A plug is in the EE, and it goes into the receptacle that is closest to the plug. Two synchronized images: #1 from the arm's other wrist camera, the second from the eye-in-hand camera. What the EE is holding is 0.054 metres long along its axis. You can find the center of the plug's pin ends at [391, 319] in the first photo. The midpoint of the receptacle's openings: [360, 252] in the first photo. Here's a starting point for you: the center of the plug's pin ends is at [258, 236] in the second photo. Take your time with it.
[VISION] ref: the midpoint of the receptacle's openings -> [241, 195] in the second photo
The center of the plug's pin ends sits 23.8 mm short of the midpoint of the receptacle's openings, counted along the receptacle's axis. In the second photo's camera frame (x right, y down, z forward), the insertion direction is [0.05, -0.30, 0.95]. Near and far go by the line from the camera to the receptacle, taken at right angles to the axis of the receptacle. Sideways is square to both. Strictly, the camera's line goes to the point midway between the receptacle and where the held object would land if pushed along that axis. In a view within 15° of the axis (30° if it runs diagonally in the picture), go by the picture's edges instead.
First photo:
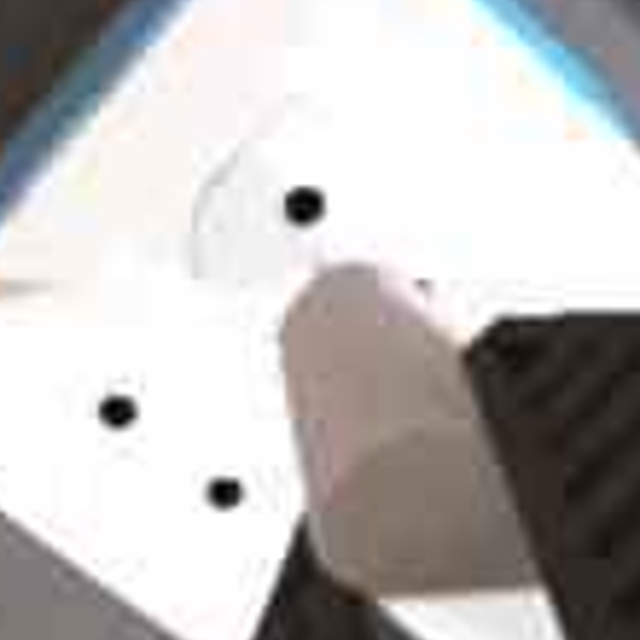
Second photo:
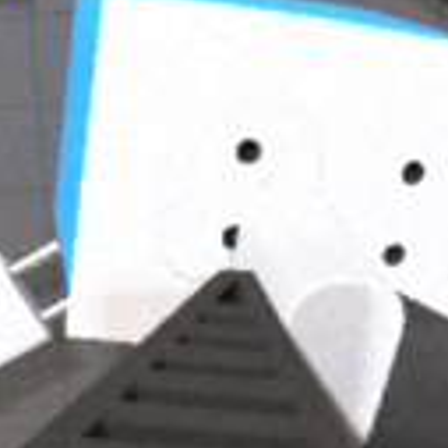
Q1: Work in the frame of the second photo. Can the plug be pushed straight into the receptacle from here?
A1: Yes. It's lined up and straight, so push it straight in.
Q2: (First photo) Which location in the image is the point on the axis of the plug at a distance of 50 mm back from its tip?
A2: [489, 555]
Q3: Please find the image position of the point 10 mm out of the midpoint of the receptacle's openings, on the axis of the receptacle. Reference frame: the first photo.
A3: [371, 278]
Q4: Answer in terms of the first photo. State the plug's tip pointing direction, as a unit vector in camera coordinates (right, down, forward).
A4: [0.05, -0.30, 0.95]
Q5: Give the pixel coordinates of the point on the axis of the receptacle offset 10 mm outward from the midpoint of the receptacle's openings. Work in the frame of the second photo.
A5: [248, 211]
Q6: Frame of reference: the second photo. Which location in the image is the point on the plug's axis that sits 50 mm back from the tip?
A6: [318, 381]
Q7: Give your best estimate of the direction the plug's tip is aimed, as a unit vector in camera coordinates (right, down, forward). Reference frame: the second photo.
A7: [0.05, -0.30, 0.95]
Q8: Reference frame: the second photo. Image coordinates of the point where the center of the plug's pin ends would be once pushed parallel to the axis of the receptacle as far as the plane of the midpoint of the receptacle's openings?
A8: [240, 194]
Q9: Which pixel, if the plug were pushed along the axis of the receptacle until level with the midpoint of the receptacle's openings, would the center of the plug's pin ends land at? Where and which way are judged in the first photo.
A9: [361, 252]
